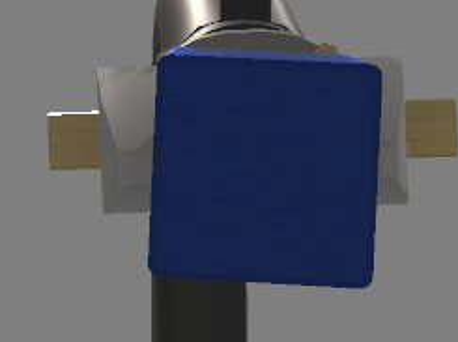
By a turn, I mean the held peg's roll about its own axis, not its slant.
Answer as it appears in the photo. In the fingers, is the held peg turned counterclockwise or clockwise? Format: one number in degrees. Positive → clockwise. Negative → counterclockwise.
5.1
